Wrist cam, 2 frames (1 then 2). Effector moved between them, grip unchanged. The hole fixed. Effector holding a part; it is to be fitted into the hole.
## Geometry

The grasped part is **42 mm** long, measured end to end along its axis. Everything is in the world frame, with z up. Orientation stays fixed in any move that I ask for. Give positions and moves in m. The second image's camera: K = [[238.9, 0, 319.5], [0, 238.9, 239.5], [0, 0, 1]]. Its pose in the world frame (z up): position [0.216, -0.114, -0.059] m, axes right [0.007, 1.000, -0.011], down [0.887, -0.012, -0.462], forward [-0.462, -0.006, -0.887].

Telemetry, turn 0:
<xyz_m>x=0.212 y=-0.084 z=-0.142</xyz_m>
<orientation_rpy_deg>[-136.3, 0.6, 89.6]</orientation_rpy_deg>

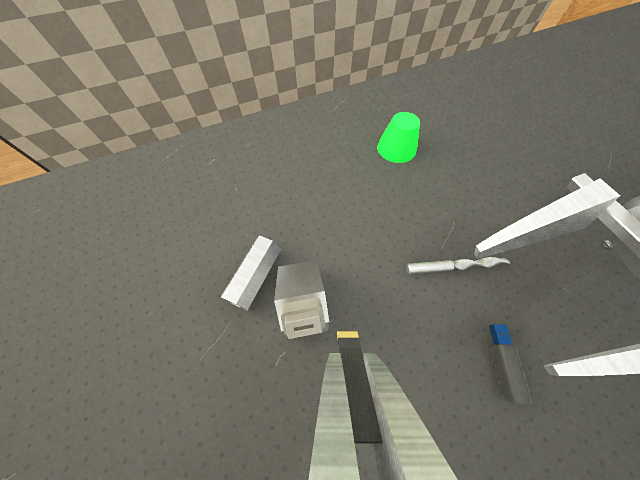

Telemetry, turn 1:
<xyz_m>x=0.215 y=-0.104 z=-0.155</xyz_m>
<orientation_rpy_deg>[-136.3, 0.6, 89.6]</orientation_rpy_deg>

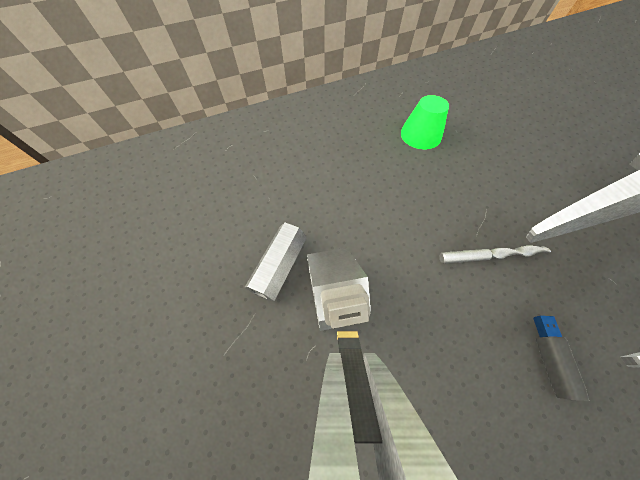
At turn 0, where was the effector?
x=0.212 y=-0.084 z=-0.142
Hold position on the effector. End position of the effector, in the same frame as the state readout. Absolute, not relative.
x=0.215 y=-0.104 z=-0.155
